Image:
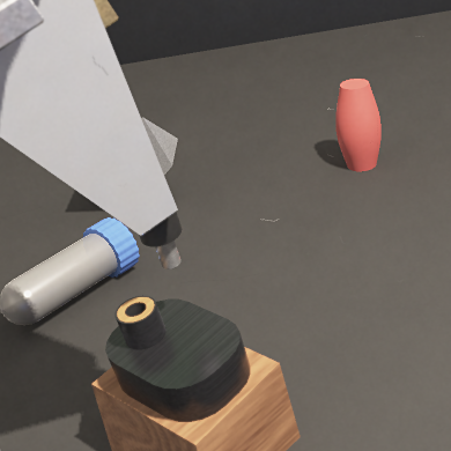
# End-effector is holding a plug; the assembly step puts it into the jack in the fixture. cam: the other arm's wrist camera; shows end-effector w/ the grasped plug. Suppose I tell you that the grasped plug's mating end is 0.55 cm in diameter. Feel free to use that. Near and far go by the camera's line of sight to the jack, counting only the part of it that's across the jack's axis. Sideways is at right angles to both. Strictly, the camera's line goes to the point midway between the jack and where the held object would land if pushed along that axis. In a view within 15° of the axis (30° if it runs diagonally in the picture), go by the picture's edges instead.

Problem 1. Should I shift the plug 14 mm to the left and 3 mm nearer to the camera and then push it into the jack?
Yes. It's already straight, so go ahead.

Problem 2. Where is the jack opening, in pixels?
[135, 309]

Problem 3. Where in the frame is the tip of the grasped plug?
[172, 265]

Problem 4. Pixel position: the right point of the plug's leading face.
[178, 262]

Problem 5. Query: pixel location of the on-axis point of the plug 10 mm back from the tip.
[162, 236]

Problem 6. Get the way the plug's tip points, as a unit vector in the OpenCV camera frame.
[0.17, 0.82, 0.55]

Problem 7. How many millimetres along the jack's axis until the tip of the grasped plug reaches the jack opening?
8 mm

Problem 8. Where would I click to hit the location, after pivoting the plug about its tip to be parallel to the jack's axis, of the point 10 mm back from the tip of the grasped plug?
[162, 236]

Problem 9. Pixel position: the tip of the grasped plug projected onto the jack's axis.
[127, 287]

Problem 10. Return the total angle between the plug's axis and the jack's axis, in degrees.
0°
